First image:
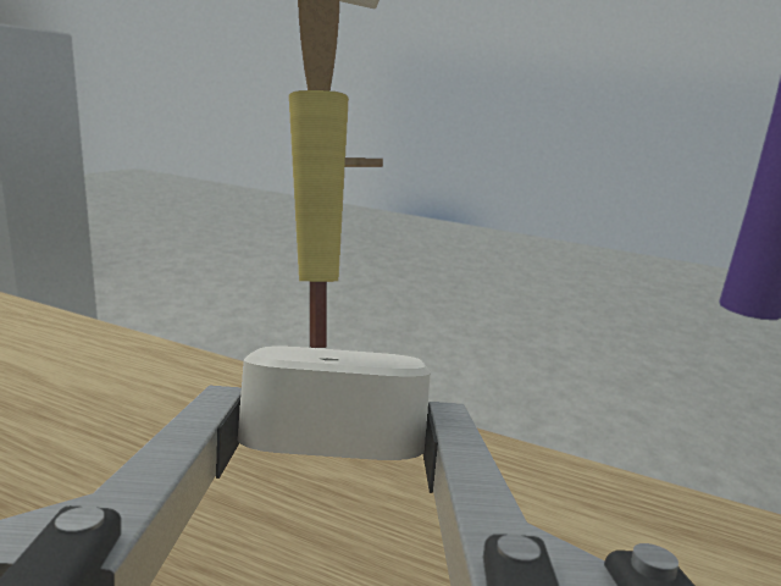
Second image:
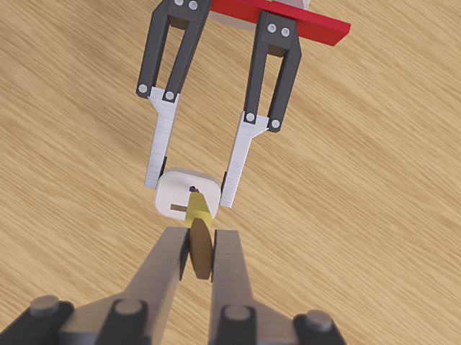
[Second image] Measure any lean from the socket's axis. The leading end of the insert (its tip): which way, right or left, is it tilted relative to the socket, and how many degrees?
Left, 4°

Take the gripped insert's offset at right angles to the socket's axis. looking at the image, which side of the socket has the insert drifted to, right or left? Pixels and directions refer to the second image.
right

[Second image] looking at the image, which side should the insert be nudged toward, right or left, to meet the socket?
left
